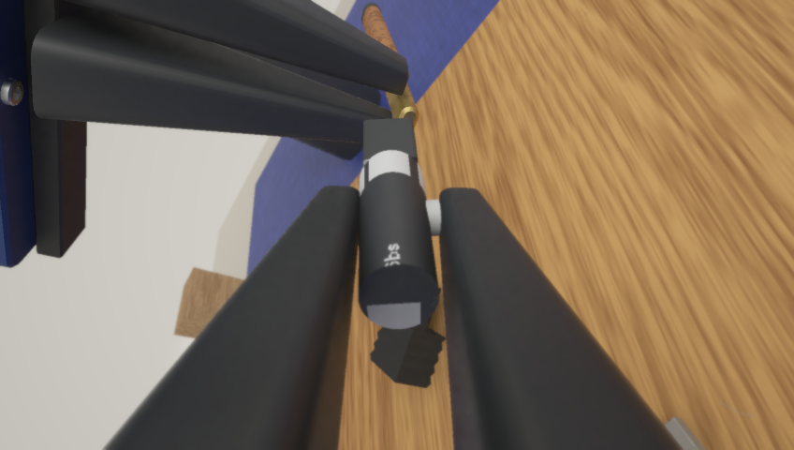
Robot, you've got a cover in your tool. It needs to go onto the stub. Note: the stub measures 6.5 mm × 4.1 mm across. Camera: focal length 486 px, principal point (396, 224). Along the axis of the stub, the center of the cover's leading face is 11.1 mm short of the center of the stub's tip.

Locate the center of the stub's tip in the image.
(408, 122)

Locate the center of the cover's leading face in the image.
(389, 143)

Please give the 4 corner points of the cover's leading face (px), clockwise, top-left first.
(362, 119), (412, 116), (413, 166), (367, 169)

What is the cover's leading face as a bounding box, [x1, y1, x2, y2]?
[362, 116, 413, 169]

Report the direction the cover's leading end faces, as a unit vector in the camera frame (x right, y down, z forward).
[-0.05, -0.70, 0.71]

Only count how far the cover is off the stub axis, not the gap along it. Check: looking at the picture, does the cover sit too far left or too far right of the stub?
Too far left

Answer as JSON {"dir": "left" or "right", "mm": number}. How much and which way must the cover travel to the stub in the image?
{"dir": "right", "mm": 5}

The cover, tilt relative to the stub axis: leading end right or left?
Right

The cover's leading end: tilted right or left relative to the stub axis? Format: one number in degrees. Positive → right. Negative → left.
7

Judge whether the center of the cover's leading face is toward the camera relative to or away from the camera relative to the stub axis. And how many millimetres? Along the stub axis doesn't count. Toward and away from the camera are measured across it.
Toward, 2 mm

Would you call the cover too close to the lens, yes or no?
Yes

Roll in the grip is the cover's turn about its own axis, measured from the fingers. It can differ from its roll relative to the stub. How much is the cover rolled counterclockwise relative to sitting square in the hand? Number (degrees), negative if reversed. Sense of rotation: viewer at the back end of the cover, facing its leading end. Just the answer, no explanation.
2

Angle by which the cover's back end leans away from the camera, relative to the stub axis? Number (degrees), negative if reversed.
6

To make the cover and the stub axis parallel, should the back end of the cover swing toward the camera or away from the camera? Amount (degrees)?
Toward, 6 degrees

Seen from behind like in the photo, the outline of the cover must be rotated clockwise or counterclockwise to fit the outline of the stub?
clockwise

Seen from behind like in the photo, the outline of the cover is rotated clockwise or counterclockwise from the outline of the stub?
counterclockwise

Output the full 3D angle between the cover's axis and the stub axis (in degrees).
9 degrees
